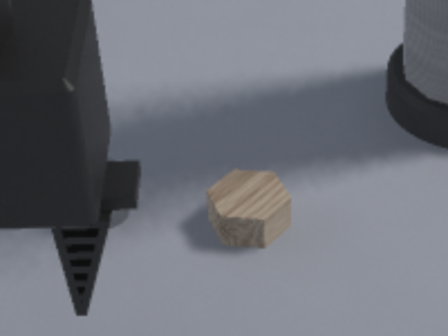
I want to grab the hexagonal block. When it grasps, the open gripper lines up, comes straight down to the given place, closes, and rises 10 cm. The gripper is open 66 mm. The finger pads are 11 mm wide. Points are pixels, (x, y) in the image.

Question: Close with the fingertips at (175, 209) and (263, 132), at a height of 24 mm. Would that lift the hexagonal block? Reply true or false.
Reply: false
